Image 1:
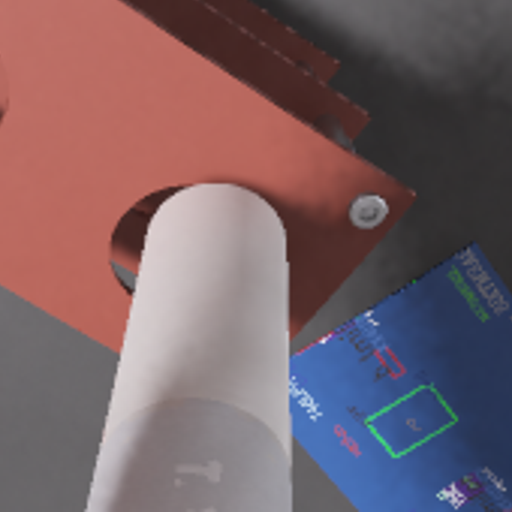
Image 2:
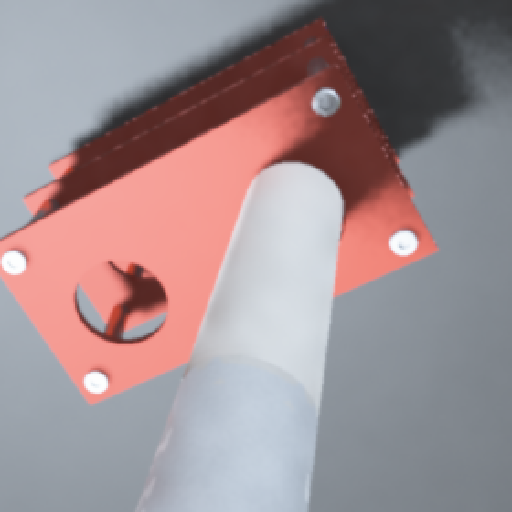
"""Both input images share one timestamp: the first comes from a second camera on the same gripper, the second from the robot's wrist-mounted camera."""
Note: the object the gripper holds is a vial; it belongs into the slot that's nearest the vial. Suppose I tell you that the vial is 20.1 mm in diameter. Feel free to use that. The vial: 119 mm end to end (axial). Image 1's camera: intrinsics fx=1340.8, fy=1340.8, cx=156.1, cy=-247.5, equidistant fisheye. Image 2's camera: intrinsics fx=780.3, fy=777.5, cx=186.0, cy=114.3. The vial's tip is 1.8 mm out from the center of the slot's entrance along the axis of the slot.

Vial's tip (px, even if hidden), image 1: (216, 243)
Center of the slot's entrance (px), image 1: (183, 250)
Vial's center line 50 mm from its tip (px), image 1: (198, 430)
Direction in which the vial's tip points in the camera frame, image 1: [0.08, -0.07, 0.99]
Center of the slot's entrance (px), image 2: (293, 220)
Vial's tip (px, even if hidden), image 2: (294, 203)
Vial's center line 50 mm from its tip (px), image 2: (256, 367)
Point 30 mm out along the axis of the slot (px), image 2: (297, 292)
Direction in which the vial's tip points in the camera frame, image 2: [0.24, -0.40, 0.88]
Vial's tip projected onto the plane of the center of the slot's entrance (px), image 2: (294, 199)
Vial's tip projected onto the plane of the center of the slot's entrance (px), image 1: (214, 237)
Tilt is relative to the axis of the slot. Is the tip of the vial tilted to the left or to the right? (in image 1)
The tip is tilted to the right.
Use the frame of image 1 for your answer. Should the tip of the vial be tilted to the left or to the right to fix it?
The tip should be tilted to the left.
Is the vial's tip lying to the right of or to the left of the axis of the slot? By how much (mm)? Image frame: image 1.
Right, 4.8 mm
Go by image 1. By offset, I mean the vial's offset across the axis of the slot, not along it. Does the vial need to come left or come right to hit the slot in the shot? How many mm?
Left, 4.8 mm
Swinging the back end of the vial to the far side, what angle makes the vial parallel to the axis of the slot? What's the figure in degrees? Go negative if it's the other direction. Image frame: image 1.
6
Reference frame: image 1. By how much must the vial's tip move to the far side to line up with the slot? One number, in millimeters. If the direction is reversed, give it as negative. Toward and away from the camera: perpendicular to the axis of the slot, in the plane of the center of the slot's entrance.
1.0
